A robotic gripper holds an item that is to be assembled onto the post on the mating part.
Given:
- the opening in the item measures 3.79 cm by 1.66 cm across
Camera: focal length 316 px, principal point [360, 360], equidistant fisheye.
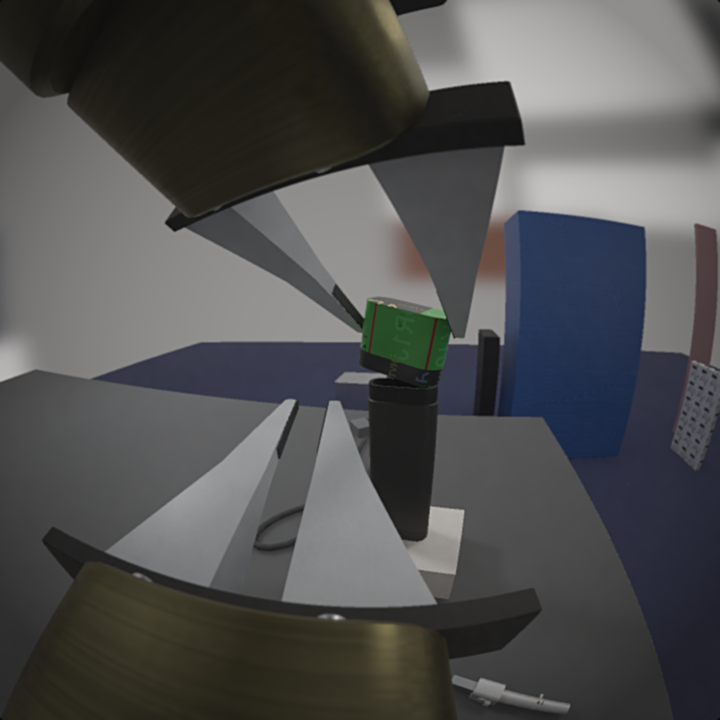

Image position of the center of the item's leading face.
[398, 370]

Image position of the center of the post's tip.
[402, 382]

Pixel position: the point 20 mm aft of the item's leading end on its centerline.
[405, 330]

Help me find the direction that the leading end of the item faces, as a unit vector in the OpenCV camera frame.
[-0.12, 0.92, 0.37]

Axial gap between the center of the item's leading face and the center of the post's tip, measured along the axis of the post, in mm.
9.5 mm

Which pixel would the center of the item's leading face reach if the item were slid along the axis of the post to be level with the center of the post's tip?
[398, 389]

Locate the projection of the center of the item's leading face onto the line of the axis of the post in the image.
[402, 365]

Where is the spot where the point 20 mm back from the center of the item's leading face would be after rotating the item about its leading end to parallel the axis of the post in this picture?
[397, 329]

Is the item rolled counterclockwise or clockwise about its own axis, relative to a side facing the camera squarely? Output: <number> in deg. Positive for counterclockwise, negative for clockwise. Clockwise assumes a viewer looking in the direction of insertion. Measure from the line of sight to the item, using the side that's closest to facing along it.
-19

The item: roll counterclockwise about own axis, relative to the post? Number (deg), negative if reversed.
-10

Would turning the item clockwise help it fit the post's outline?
No.

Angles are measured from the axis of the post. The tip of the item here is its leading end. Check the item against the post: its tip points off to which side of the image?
Left

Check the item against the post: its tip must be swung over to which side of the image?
Right

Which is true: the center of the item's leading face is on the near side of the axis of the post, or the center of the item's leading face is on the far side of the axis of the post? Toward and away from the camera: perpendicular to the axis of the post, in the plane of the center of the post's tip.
near side

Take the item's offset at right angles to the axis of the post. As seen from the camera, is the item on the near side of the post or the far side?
near

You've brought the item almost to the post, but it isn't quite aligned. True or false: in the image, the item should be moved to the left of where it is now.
False

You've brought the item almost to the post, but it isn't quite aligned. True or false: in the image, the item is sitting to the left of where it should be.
True

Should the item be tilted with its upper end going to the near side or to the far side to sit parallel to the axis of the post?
far side

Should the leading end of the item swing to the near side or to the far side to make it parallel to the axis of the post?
near side
